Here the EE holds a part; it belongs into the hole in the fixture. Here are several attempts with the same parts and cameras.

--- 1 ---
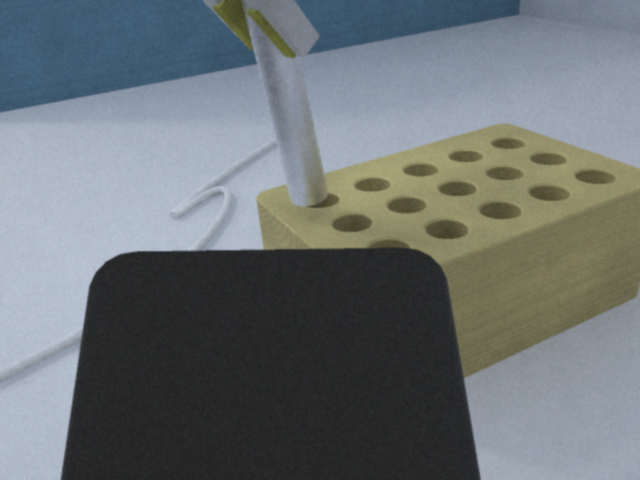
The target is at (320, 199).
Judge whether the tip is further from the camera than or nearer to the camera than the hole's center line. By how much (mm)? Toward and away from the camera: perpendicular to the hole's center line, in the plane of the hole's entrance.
nearer, 12.4 mm

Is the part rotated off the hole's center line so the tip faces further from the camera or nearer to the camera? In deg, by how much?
further, 4°

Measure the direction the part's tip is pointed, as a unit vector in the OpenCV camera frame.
[0.18, 0.82, 0.54]

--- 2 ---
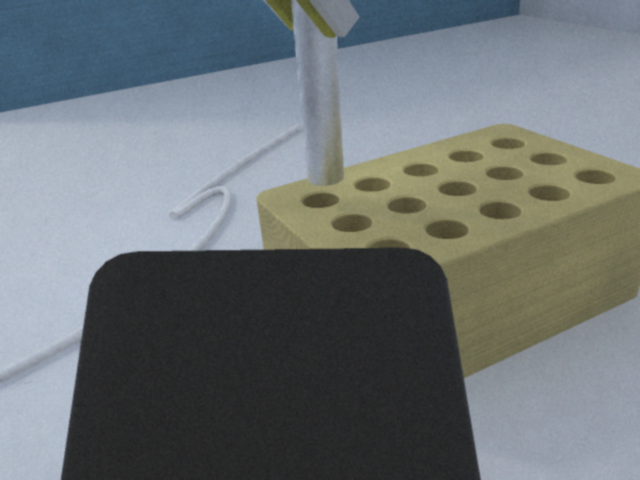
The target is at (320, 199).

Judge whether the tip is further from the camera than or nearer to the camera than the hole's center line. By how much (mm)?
nearer, 2.0 mm

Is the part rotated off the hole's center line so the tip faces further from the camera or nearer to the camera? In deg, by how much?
further, 5°

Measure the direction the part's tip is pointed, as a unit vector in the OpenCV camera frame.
[0.07, 0.83, 0.55]

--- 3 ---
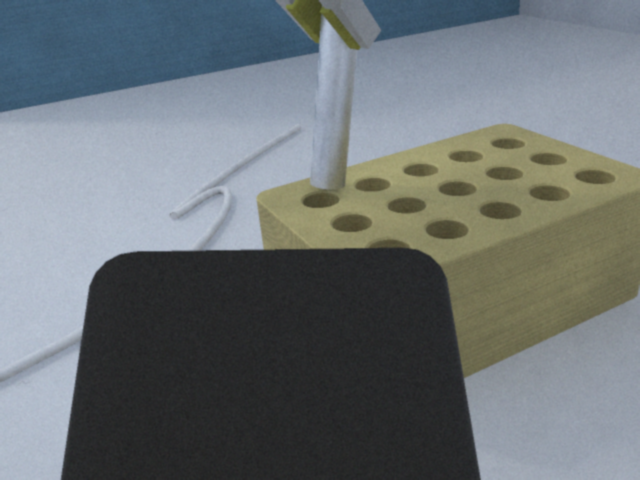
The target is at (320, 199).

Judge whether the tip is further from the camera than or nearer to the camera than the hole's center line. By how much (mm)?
further, 9.7 mm

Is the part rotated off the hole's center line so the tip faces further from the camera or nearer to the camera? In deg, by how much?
nearer, 6°

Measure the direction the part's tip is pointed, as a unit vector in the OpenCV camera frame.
[-0.07, 0.92, 0.39]

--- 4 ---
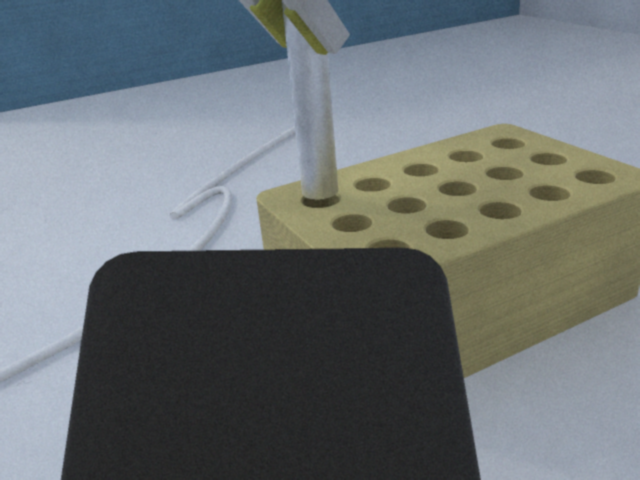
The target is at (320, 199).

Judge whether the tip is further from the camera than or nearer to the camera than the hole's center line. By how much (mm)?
0.0 mm

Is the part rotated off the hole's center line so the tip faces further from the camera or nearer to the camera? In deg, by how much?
0°

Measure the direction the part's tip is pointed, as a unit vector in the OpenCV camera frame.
[0.08, 0.87, 0.48]

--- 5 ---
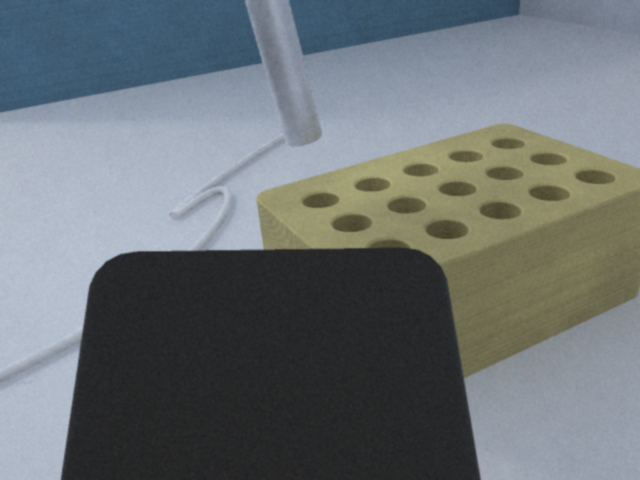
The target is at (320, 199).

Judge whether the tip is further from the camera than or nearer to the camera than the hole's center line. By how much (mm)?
further, 1.3 mm

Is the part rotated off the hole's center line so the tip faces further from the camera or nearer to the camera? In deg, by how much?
further, 3°

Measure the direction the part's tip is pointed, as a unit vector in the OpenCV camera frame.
[0.23, 0.83, 0.51]

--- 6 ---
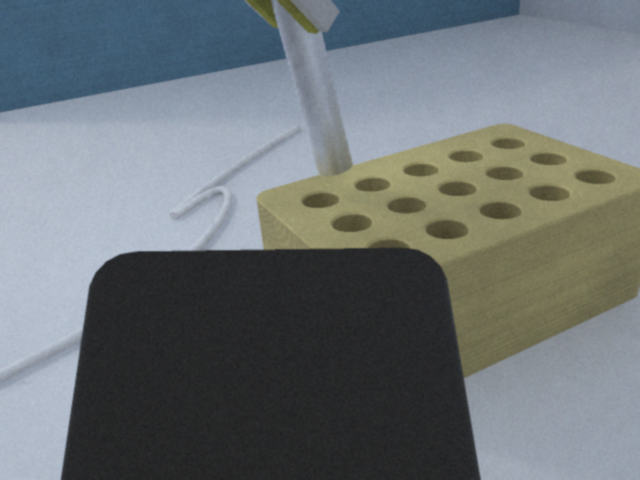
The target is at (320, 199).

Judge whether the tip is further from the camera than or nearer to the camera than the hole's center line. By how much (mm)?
further, 5.7 mm

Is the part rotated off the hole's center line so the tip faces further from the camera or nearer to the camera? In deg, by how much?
further, 3°

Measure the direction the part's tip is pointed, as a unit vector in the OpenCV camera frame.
[0.24, 0.83, 0.51]

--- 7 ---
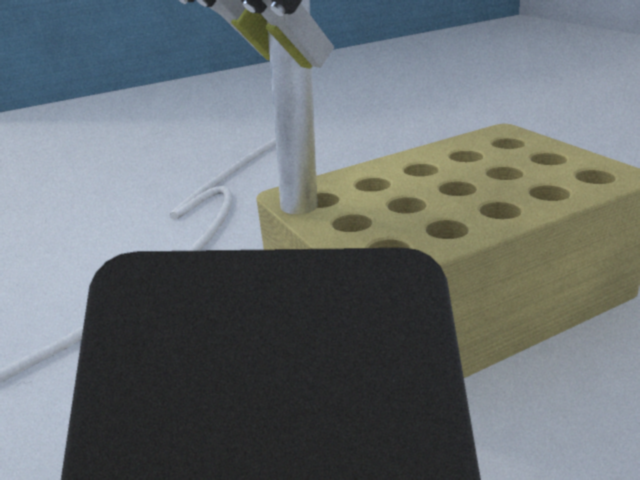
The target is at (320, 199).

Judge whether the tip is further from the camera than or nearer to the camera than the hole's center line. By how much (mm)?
nearer, 7.4 mm

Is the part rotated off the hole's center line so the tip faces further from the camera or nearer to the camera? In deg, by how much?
0°

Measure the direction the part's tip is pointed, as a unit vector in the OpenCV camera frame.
[0.03, 0.88, 0.48]
